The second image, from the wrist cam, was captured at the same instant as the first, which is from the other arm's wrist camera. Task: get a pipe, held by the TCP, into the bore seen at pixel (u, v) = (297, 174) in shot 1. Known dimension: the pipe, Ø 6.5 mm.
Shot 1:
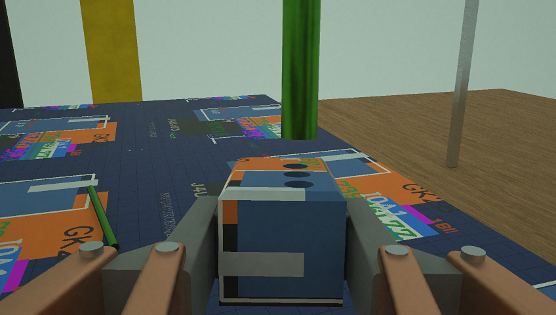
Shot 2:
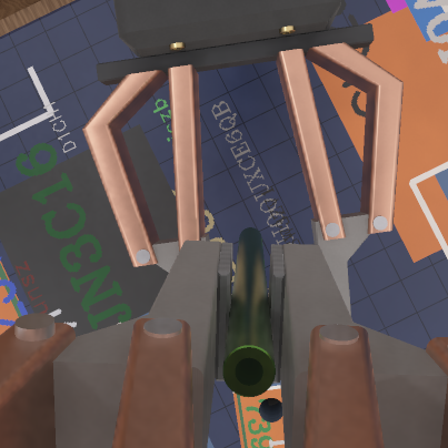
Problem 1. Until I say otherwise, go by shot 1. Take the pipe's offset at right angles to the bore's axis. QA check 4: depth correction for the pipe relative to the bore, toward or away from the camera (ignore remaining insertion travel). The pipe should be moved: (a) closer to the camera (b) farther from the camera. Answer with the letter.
b
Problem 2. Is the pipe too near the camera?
Yes
